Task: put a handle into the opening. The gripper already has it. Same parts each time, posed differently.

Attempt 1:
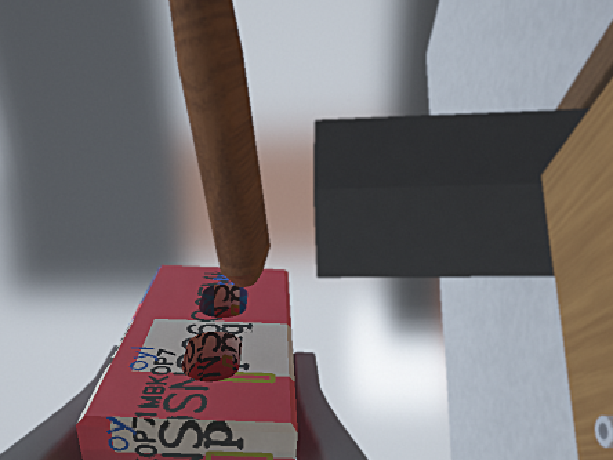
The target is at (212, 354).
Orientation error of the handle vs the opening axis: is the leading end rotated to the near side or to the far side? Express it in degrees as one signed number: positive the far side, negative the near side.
3

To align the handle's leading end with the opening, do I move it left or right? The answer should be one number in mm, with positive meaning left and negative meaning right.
8

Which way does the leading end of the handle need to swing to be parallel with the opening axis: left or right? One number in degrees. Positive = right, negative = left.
-10

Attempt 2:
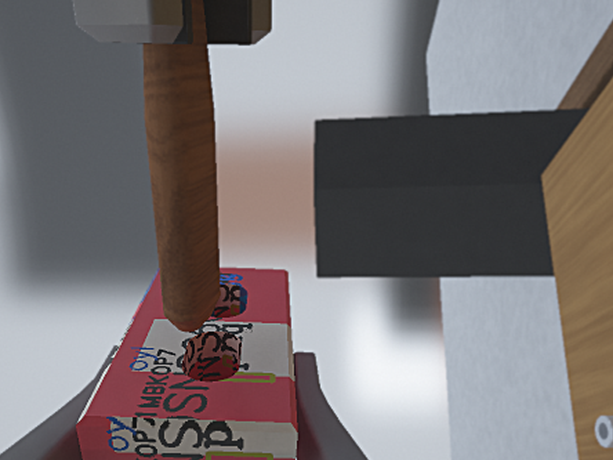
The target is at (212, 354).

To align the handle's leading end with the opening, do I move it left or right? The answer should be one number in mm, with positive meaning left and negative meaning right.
-4

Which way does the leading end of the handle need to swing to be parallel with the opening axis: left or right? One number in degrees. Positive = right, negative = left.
-1

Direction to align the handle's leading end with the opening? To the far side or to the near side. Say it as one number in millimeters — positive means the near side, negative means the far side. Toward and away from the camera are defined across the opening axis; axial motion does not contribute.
-3

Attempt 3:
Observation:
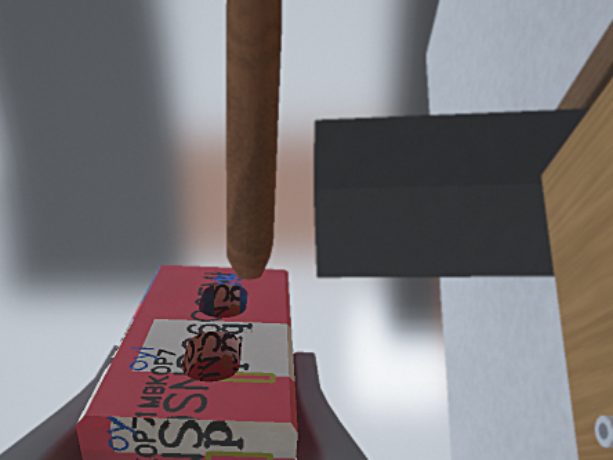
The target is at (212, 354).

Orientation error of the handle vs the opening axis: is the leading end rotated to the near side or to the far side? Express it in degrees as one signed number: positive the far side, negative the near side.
-3

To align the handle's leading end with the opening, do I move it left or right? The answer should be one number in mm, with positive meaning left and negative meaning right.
7

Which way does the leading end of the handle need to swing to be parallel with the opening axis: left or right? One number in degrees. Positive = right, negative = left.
0

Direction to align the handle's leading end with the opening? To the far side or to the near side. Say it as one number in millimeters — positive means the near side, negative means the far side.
-8

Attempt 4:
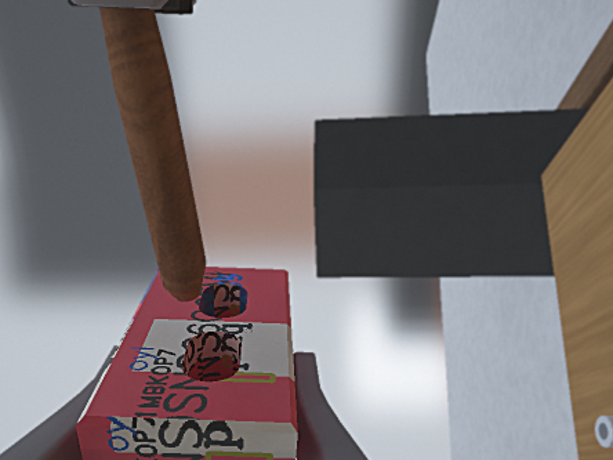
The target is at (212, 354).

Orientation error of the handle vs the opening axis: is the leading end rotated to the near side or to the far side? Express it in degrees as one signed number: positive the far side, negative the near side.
1

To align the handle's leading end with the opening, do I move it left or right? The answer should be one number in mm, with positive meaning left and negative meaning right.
-4

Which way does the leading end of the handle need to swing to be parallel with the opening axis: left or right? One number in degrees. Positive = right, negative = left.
-9

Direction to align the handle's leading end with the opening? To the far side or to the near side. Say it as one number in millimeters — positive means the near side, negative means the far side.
1

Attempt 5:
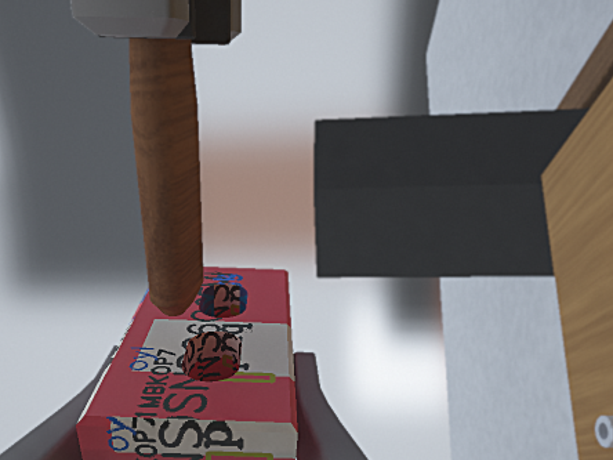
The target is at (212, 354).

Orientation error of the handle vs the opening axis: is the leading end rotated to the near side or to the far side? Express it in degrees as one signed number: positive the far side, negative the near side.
3

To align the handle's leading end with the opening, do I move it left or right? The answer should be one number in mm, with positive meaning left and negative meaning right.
-7

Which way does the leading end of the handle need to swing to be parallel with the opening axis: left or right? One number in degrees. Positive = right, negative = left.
0

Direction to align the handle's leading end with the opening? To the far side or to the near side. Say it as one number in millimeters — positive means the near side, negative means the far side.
3

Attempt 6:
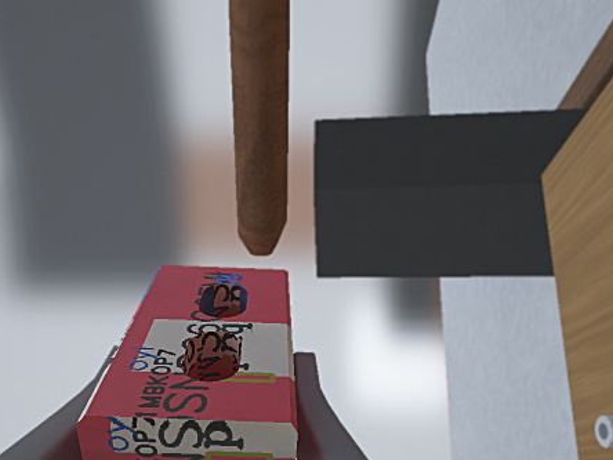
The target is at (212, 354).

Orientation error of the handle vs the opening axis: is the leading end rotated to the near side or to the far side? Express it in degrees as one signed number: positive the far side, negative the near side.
2

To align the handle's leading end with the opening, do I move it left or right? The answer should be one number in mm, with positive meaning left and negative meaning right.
10

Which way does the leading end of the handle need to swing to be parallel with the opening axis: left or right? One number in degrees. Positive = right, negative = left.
-3

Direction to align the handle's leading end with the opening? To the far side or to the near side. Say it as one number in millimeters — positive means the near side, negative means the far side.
-1

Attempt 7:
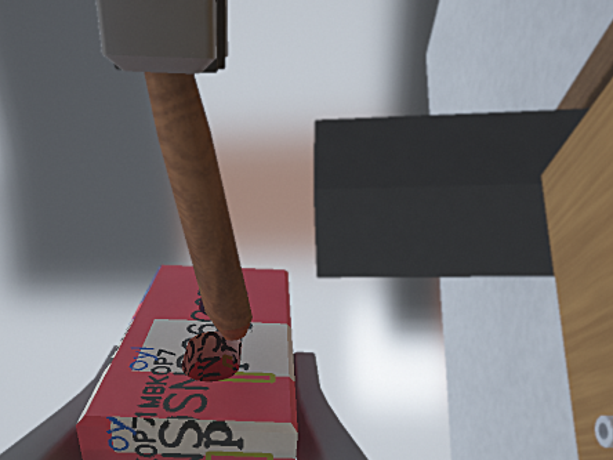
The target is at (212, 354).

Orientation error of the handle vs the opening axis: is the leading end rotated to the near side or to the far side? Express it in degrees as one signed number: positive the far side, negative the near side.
-3

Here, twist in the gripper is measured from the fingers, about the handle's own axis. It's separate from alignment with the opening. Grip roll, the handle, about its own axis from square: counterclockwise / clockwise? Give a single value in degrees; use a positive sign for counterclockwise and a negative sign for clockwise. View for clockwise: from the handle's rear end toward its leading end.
22

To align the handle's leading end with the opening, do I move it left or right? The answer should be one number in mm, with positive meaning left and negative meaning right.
4

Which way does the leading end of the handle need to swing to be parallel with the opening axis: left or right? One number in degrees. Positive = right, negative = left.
-12

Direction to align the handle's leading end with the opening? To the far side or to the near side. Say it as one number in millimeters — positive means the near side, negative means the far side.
-3

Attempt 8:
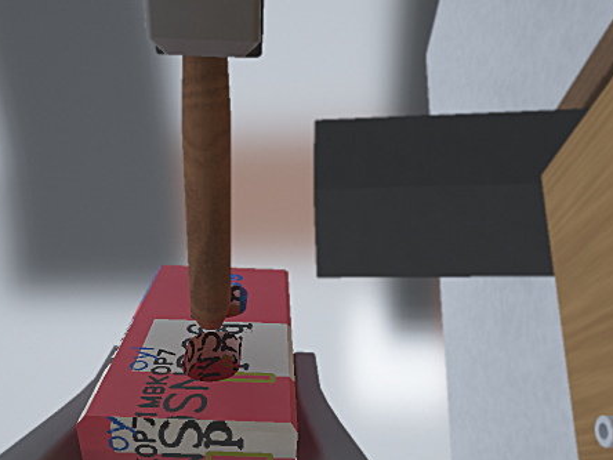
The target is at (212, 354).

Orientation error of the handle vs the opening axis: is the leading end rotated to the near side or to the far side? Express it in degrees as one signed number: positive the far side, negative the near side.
0

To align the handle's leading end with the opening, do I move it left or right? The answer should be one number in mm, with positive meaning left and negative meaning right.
0

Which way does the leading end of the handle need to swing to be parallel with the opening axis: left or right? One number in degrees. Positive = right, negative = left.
0

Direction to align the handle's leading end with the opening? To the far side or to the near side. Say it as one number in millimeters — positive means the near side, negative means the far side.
0
